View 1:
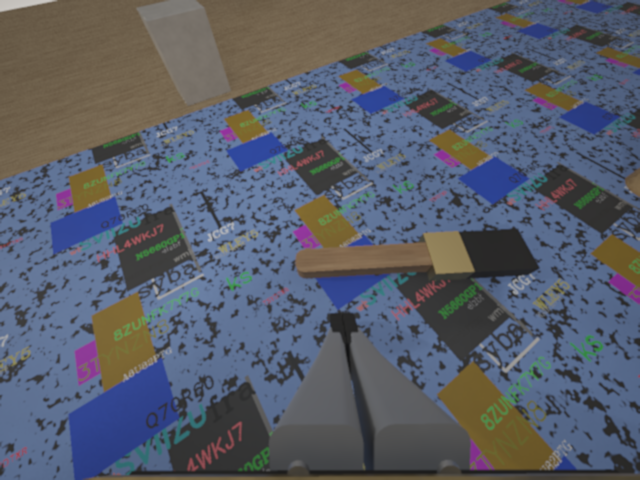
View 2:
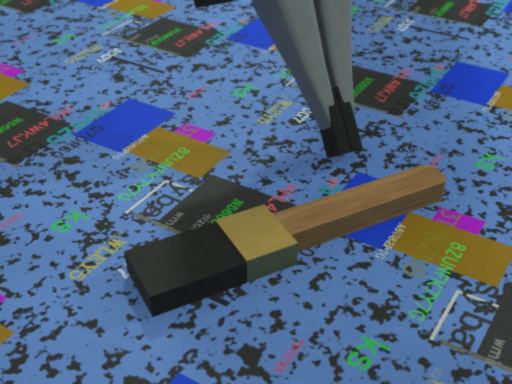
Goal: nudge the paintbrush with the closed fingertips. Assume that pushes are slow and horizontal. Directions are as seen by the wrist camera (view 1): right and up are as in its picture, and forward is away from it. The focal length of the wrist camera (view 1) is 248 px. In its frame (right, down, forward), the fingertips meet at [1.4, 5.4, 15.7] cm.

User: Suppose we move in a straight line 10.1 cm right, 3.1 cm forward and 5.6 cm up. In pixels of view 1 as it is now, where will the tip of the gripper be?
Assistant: [470, 237]

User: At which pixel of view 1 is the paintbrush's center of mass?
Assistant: [423, 256]

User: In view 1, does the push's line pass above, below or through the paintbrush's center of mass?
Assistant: Below it

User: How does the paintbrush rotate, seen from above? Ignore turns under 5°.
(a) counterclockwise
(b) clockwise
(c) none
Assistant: a

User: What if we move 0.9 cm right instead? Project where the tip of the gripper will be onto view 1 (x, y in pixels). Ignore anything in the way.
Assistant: [356, 325]

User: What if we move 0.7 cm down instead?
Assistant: [342, 335]
